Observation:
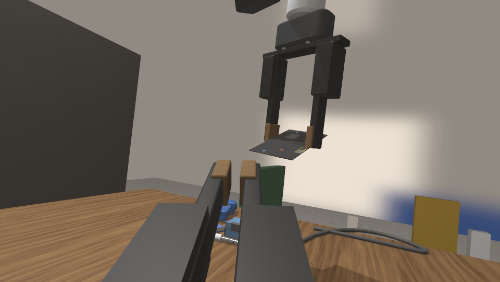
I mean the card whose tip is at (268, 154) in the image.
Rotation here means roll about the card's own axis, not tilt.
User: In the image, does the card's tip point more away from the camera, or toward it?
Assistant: Toward

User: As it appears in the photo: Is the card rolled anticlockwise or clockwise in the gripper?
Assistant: Clockwise
